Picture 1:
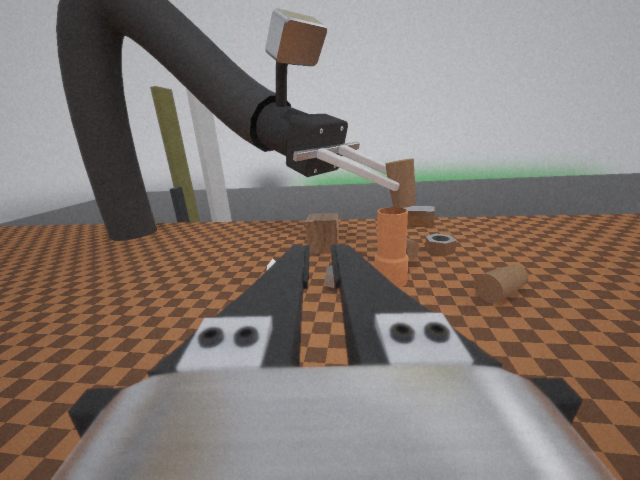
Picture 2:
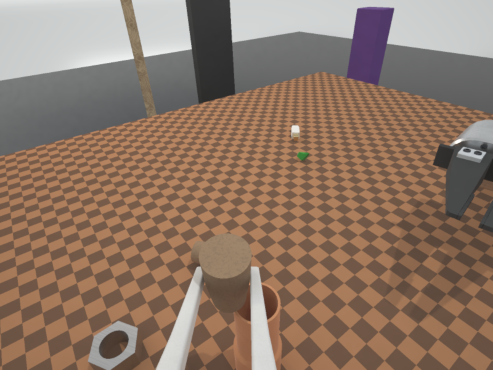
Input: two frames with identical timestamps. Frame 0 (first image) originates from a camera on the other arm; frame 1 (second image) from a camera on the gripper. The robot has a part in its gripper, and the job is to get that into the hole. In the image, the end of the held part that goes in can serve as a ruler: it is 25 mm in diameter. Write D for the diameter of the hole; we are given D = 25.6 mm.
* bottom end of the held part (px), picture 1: [404, 205]
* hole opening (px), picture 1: [392, 210]
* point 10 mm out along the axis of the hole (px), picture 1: [392, 200]
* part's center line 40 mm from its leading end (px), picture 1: [399, 164]
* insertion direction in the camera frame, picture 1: [0.06, 0.94, 0.34]
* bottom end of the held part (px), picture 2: [229, 296]
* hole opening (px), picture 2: [256, 302]
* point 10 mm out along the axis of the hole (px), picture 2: [256, 291]
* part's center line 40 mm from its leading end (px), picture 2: [225, 258]
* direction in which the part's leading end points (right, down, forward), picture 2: [0.01, 0.73, 0.68]
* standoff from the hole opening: 2.0 mm
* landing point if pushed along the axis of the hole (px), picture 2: [229, 298]
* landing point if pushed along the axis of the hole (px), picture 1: [403, 207]
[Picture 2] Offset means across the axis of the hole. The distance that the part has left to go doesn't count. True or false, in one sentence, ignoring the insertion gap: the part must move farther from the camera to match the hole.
False, it must not move farther from the camera.
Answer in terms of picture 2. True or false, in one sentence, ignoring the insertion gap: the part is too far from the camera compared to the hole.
True, it is too far from the camera.
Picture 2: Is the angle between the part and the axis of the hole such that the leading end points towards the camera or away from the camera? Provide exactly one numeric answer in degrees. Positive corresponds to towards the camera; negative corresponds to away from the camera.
-8
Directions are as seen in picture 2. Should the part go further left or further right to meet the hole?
right
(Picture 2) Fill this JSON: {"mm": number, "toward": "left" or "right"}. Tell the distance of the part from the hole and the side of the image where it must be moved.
{"mm": 16.1, "toward": "right"}
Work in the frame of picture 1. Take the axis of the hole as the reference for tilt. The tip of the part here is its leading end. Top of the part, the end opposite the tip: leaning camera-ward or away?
Away
